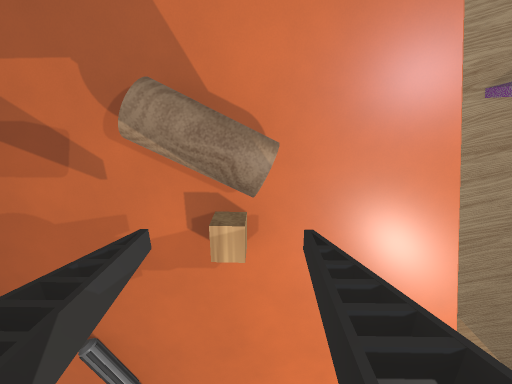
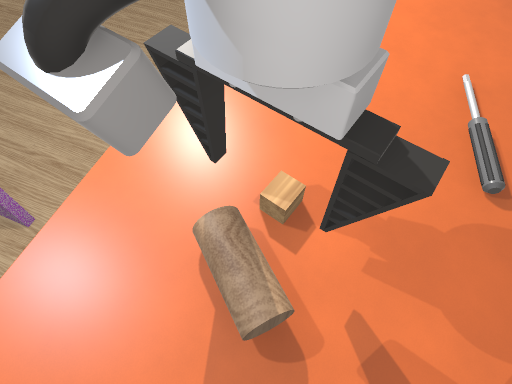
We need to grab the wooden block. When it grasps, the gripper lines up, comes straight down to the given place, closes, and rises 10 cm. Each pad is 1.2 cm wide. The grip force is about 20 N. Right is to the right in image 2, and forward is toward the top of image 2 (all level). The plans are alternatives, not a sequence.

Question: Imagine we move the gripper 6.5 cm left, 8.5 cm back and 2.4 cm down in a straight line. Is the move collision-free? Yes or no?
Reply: No

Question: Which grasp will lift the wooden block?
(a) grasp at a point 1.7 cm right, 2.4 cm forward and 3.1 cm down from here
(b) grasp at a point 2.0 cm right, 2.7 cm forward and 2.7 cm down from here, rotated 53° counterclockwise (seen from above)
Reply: (a)

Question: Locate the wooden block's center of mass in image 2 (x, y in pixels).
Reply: (282, 197)

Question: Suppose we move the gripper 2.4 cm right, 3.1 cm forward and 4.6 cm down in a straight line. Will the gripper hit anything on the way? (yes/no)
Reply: yes

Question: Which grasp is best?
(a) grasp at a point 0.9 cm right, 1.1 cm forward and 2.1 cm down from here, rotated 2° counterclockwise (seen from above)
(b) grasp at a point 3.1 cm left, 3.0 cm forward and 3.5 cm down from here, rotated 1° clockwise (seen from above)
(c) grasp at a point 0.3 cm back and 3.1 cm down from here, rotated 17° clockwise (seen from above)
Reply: (a)

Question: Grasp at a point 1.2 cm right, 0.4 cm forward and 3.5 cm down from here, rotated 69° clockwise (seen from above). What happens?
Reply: A finger hits the rod on the way in.

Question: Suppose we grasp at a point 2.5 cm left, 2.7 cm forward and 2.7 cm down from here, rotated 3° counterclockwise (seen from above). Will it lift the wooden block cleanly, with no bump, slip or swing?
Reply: No.

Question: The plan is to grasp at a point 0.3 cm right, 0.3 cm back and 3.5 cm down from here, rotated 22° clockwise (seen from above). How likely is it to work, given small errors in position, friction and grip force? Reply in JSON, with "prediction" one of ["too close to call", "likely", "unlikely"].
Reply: {"prediction": "too close to call"}
